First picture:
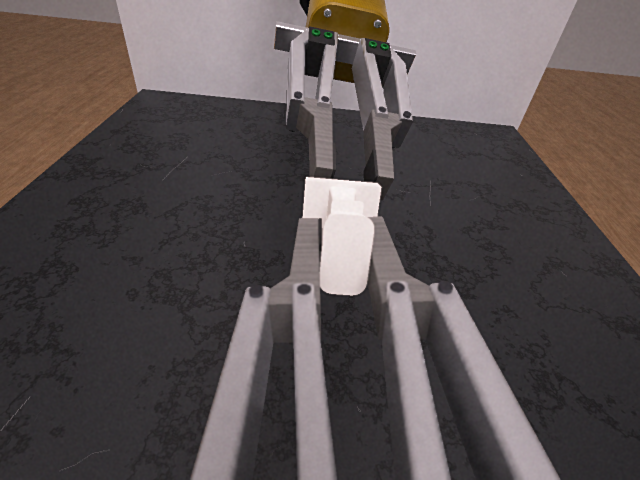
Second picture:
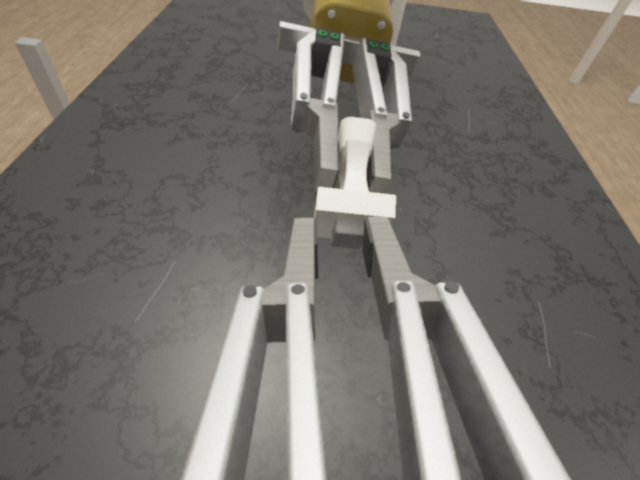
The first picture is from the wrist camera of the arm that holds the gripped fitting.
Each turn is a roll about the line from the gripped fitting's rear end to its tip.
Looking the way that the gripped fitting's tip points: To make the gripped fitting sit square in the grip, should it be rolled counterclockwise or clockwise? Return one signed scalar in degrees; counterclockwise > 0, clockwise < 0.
6.1

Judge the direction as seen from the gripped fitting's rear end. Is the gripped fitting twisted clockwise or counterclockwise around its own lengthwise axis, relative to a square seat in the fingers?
clockwise

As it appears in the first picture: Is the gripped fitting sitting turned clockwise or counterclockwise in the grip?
clockwise

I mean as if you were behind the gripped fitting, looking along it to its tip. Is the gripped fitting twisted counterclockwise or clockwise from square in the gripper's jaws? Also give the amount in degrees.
clockwise, 6.1 deg
